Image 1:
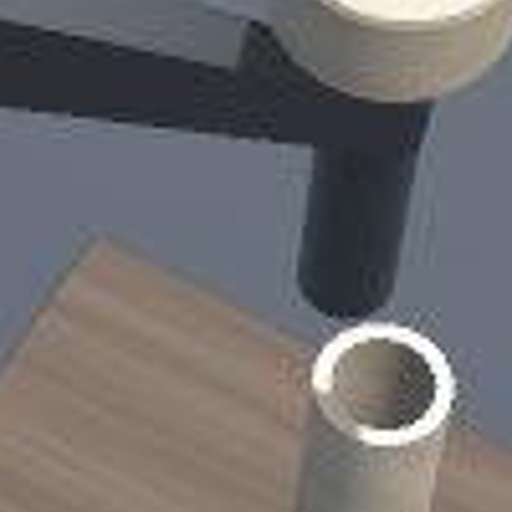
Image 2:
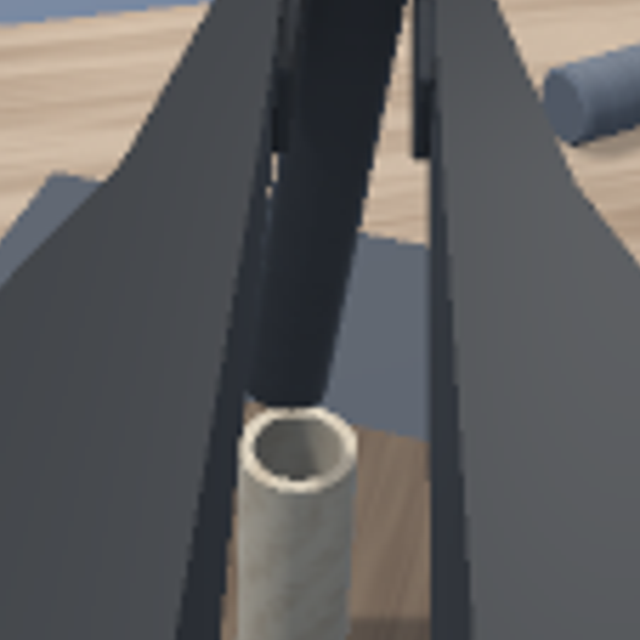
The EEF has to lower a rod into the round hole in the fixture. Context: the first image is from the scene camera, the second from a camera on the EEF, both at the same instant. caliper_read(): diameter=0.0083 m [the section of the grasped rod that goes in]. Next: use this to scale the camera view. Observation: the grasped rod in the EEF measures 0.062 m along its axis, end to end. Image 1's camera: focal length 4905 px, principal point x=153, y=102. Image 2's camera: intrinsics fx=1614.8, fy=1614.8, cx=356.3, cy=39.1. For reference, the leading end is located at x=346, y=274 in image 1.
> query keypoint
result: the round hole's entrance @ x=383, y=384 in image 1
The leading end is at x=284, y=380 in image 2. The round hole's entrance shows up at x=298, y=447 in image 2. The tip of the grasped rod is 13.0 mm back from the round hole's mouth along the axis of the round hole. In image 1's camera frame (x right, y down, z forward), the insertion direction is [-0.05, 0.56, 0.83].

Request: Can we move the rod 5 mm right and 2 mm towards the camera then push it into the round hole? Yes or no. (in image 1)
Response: No. Tilt the rod's top 6.8° away from the camera, pivoting on its leading end. Then make that move, and push it straight in.
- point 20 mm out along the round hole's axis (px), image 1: x=405, y=259
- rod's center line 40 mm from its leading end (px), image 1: x=382, y=51
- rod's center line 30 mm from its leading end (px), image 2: x=334, y=111
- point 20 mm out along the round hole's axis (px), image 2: x=304, y=289
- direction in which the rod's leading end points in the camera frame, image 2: [-0.16, 0.86, 0.48]
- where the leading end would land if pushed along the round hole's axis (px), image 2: x=281, y=481
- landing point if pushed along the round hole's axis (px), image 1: x=333, y=354
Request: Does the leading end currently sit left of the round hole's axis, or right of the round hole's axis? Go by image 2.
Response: left
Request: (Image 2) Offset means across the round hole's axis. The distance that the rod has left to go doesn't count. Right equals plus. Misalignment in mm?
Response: -2 mm
